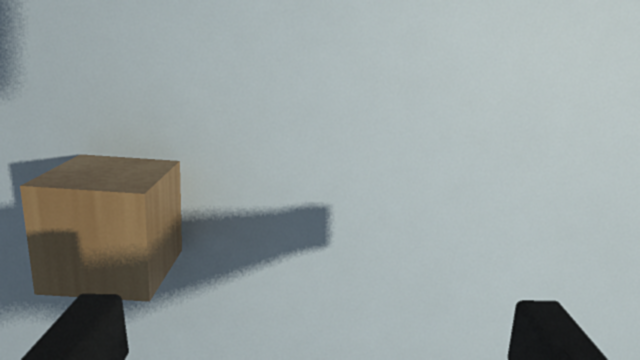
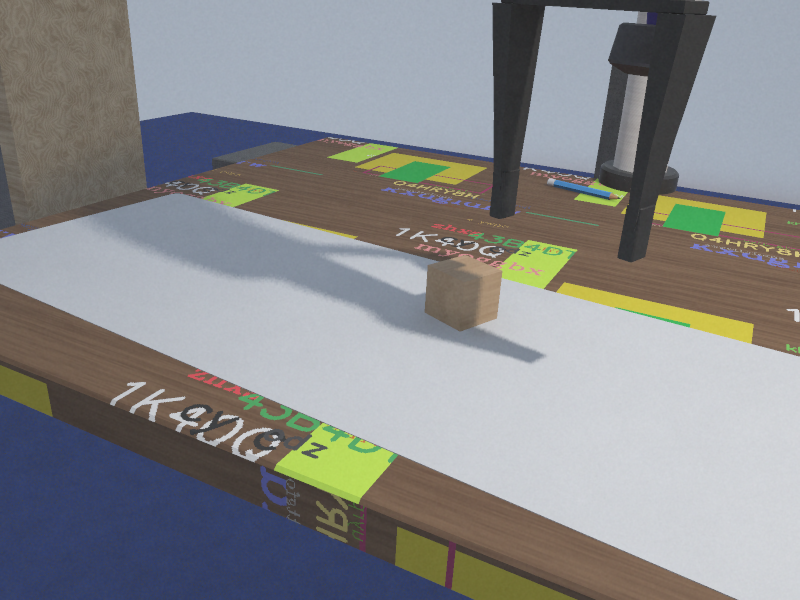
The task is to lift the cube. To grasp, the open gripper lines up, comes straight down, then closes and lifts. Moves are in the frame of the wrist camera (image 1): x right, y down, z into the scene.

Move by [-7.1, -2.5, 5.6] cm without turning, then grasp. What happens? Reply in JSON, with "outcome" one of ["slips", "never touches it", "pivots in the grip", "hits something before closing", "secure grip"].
{"outcome": "secure grip"}

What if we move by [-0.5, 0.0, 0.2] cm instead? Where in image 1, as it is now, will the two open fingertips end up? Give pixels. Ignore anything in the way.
[106, 322] and [481, 328]

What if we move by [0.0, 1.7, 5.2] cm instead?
[193, 328] and [444, 331]
